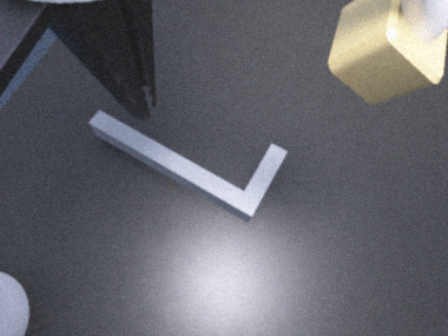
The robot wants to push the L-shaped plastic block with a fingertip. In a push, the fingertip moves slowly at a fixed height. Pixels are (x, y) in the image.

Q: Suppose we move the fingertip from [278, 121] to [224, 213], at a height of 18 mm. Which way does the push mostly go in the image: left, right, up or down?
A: down

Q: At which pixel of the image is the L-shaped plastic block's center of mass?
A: [194, 168]

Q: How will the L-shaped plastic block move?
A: It slides, and turns clockwise by about 20° (seen from above).
